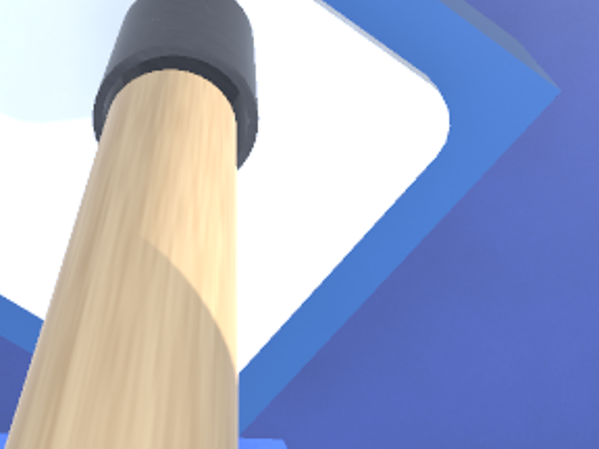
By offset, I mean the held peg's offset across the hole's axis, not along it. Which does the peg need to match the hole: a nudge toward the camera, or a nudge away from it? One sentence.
It needs a nudge away from the camera.
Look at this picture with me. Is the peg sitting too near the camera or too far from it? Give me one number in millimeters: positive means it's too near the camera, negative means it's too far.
+0.9 mm
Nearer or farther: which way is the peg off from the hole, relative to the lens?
Nearer
